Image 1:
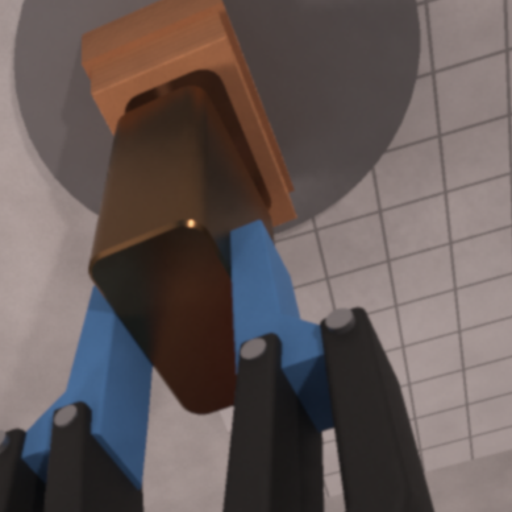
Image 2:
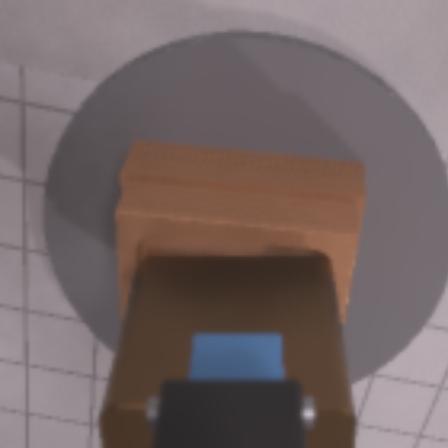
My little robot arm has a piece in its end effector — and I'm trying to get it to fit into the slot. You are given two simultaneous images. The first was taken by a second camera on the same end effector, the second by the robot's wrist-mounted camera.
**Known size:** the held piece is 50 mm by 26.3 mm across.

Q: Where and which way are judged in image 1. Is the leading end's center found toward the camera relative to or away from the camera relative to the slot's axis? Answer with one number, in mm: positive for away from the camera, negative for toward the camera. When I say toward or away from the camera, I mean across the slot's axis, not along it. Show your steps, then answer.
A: Image 1: leading end at (197,176), slot at (201,161)
Image 2: leading end at (234,300), slot at (232,286)
Let g be the gap along the axis, d the offset away from image 1's camera, and s the offset to the right in image 1
s ≈ -2.0 mm
In image 1 it looks 3.9 mm out along the axis: 0.52 g + 0.86 d + 0.01 s = 3.9
In image 2 it looks 3.4 mm out along the axis: 0.56 g - 0.1 d + 0.82 s = 3.4
Solving: g = 8.9 mm, d = -0.8 mm
Answer: -0.8

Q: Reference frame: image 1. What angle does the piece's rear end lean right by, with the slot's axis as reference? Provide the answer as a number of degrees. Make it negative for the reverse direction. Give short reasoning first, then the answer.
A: Leading end at (197,176)
50 mm back along its center line: (194,290)
If it were straight, that would be at (219,294)
The difference has a component of 23.5 px left
At about 4.5 px/mm, that's 23.5 / 4.5 = 5.2 mm
Its rear end leans asin(5.2 / 50) = 6° that way, so its leading end points right
Answer: -6

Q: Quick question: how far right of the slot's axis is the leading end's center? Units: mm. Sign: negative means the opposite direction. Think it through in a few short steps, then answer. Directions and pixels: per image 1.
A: Leading end at (197,176), slot at (201,161)
Gap along the axis ≈ 8.9 mm
Pushed straight in, it lands at (194,159)
Its miss has a component of 7.3 px left
Scale that way ≈ 3.58 px/mm
Offset = 7.3 / 3.58 = 2.0 mm
Answer: -2.0

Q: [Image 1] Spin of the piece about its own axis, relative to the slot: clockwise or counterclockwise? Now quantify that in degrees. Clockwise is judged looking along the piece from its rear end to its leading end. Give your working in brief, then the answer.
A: Across its leading end, its midline runs from (157,193) to (238,159)
Matched to the slot, that would run from (155,191) to (240,161)
So it's rolled about 4° counterclockwise
Answer: counterclockwise, 4°

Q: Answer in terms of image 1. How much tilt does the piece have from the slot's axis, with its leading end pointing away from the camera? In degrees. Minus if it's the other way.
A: 3

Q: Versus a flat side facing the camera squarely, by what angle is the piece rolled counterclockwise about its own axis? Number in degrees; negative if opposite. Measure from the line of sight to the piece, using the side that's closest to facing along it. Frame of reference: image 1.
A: 27
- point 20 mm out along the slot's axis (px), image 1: (209,200)
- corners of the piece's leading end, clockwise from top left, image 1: (113,120), (198,81), (274,227), (196,258)
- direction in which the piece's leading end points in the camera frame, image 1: [0.00, -0.61, 0.80]
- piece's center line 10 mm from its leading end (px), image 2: (233,320)
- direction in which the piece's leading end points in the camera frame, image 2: [0.00, -0.61, 0.80]
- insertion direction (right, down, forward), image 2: [0.08, -0.67, 0.74]
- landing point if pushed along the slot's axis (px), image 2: (237,281)
